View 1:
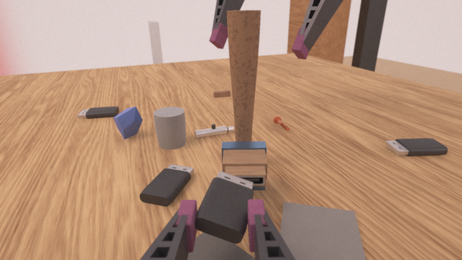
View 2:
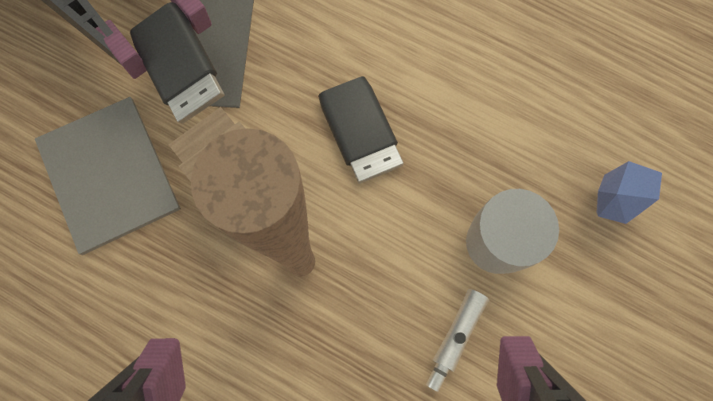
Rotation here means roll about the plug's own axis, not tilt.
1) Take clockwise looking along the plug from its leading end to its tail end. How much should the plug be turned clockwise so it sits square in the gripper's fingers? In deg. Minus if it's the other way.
+16
